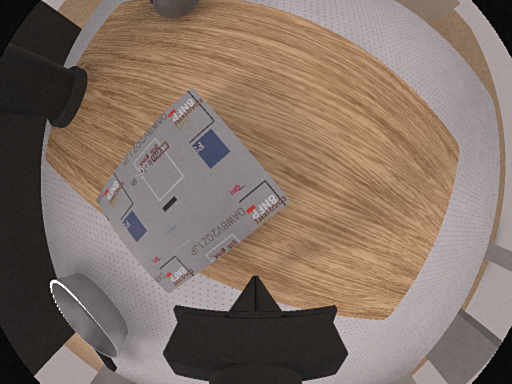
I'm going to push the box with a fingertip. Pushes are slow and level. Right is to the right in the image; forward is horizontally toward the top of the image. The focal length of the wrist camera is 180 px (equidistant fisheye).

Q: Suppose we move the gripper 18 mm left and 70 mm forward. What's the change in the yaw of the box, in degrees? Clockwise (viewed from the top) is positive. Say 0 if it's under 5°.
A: -19

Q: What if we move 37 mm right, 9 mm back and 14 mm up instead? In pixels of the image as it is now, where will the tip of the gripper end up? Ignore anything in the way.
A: [298, 295]
